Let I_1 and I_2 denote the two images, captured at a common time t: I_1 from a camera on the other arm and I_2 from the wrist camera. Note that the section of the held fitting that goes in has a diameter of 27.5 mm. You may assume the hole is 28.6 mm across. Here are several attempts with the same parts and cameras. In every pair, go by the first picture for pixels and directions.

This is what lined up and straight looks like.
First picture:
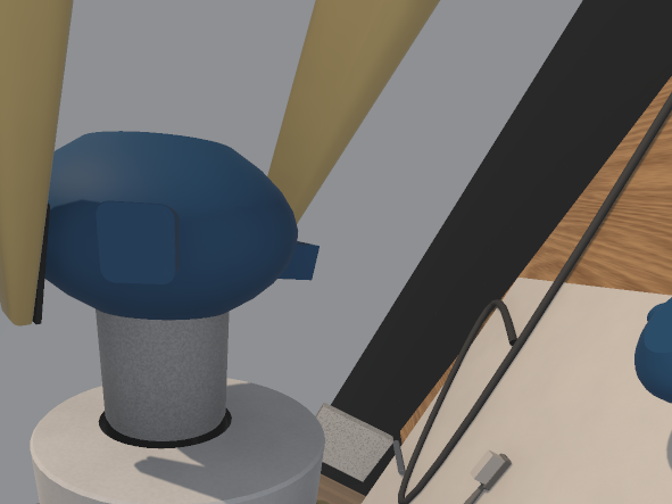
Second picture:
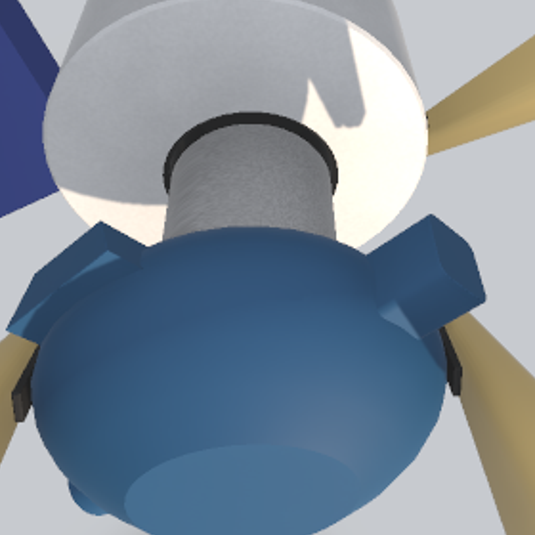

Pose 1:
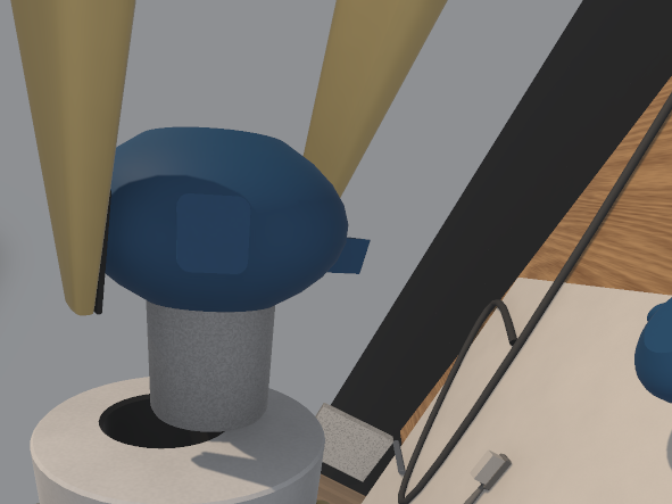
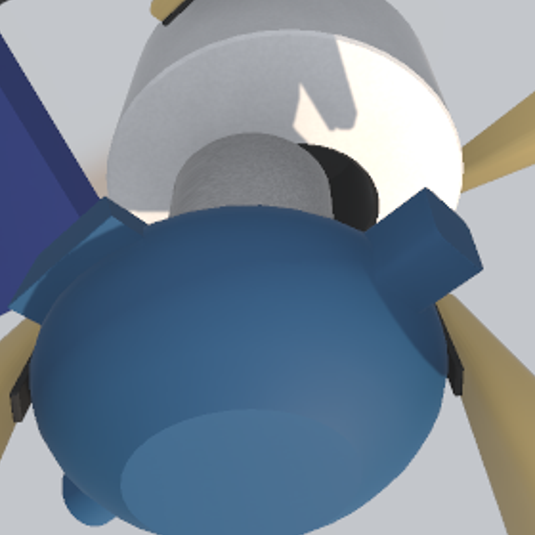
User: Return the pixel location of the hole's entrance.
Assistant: [166, 416]

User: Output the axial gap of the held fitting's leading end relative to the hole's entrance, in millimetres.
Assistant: 2 mm

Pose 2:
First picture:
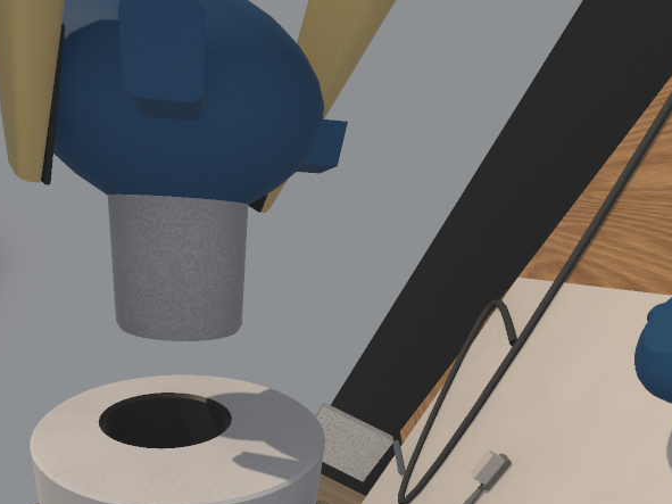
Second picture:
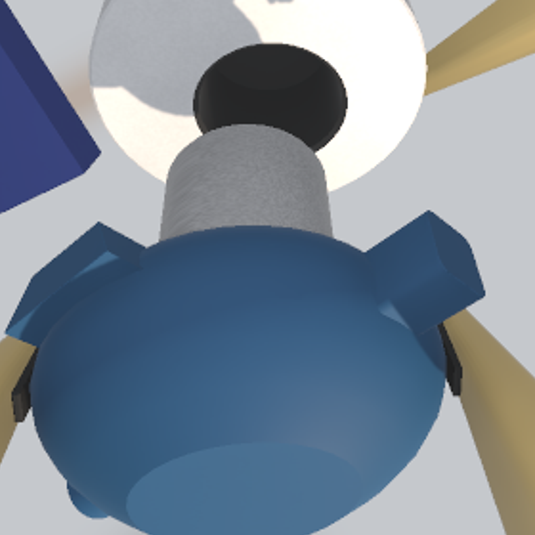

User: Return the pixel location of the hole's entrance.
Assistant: [166, 416]

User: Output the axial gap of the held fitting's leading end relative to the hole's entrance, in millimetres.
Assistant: 21 mm

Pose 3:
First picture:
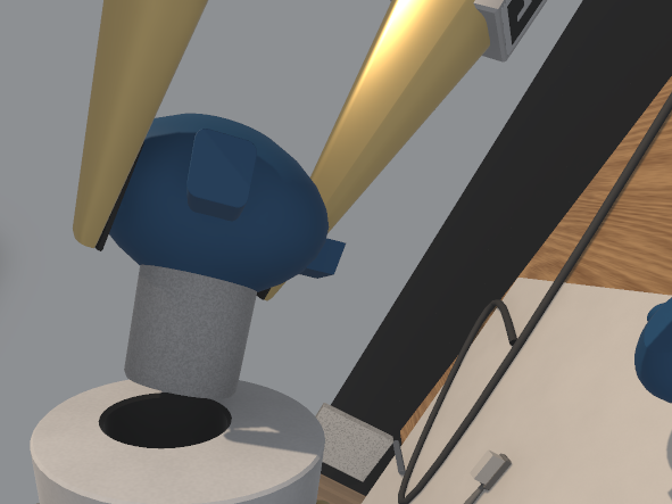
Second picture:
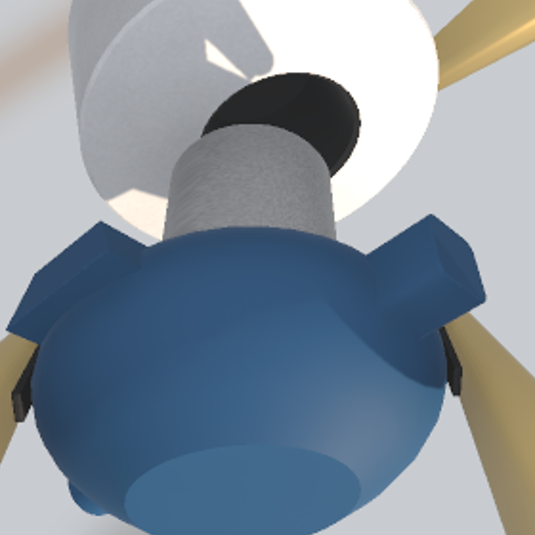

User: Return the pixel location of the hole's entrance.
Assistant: [166, 416]

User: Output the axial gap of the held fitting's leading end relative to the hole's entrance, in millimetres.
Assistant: 5 mm

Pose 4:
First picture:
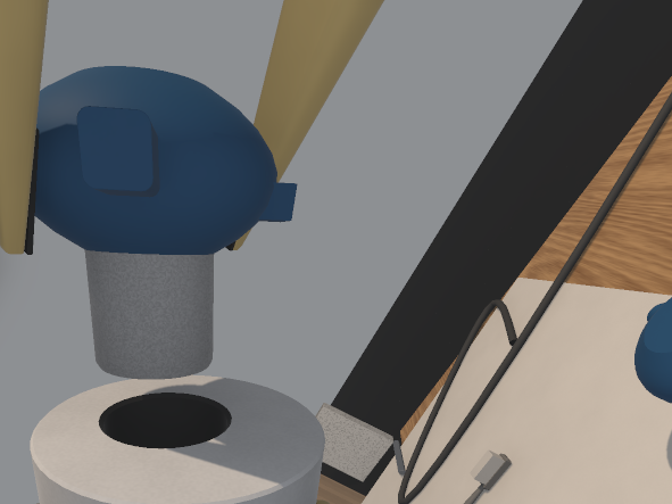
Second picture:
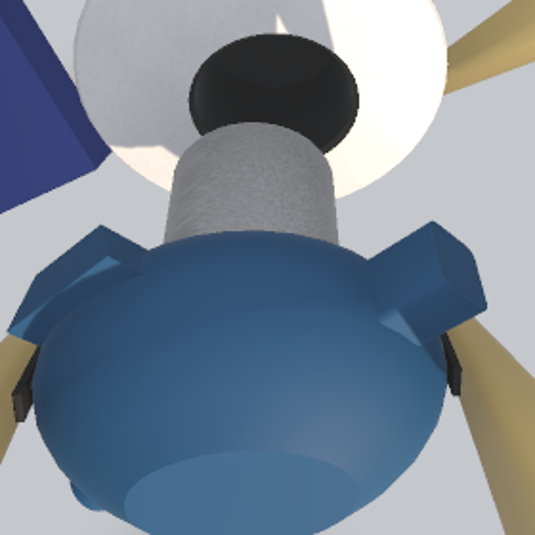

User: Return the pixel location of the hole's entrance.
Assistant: [166, 416]

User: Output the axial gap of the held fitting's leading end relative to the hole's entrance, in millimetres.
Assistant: 11 mm
